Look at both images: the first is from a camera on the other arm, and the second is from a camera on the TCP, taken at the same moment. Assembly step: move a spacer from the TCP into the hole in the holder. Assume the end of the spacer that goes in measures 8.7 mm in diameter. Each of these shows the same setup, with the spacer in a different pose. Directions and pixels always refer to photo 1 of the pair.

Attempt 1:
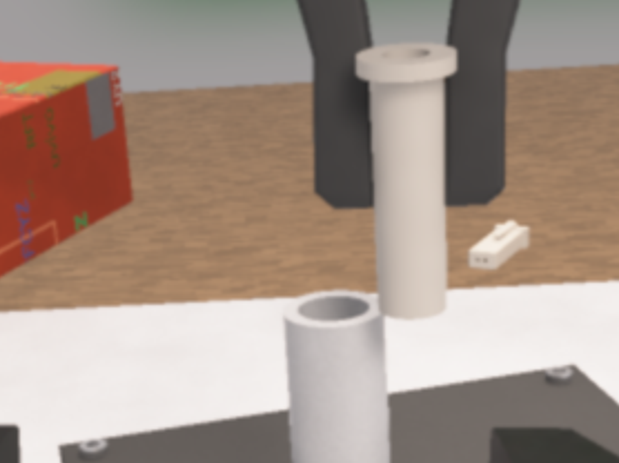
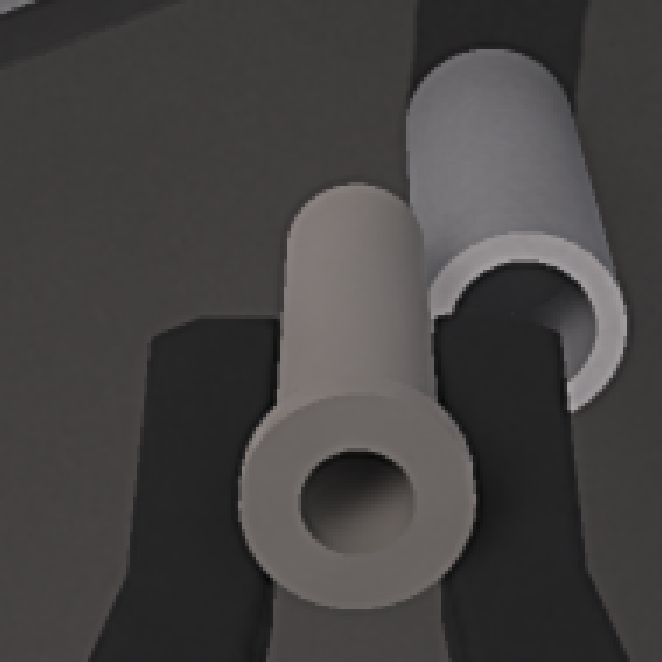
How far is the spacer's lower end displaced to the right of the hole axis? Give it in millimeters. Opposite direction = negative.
10

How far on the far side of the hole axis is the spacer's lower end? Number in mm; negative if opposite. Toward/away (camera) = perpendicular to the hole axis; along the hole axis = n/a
-8
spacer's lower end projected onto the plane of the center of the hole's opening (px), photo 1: (412, 326)
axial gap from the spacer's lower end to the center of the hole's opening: 3 mm

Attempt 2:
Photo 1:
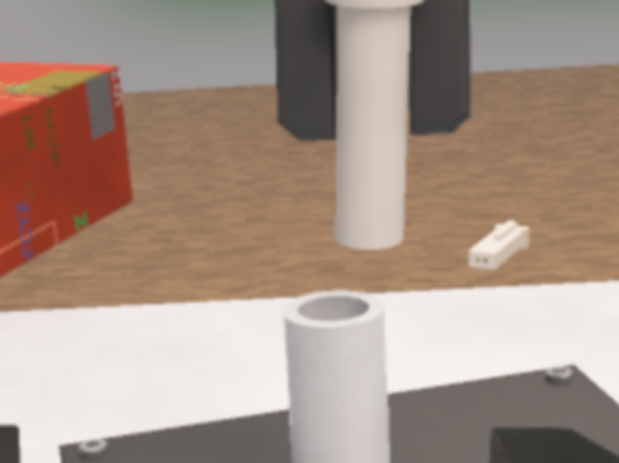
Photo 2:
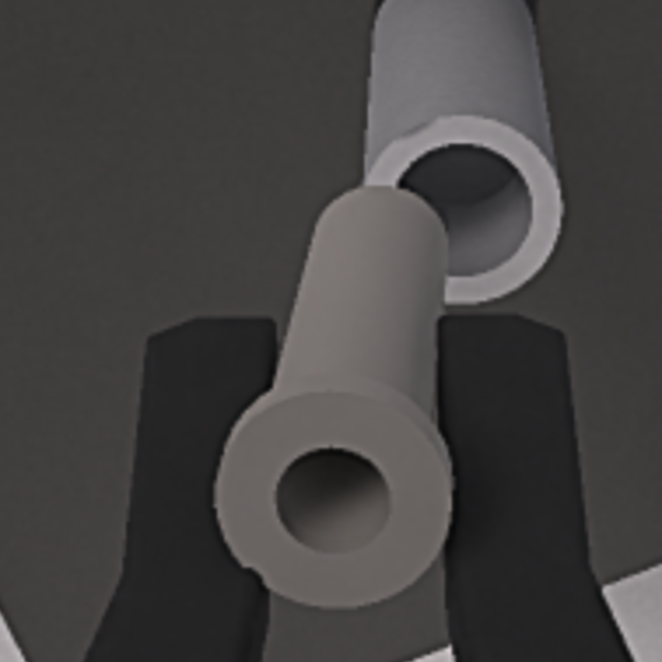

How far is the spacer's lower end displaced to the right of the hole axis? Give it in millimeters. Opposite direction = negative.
5

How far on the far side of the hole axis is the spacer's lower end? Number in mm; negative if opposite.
-2
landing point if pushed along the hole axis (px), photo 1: (372, 312)
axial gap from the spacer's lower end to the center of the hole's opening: 10 mm

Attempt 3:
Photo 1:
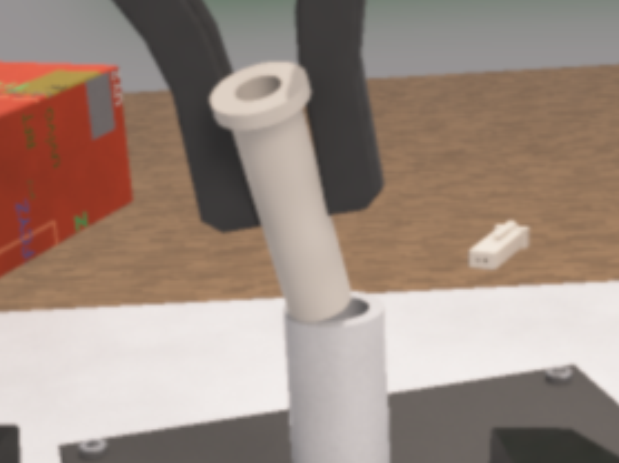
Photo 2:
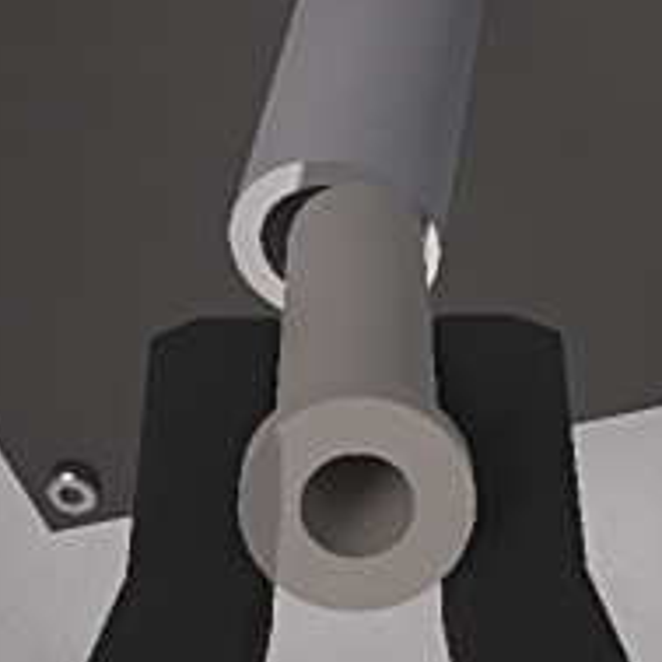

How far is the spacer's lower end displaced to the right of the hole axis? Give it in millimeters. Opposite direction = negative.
-2

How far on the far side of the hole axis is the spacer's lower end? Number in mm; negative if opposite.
-1
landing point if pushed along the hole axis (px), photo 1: (319, 311)
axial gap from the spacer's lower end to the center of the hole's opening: 2 mm
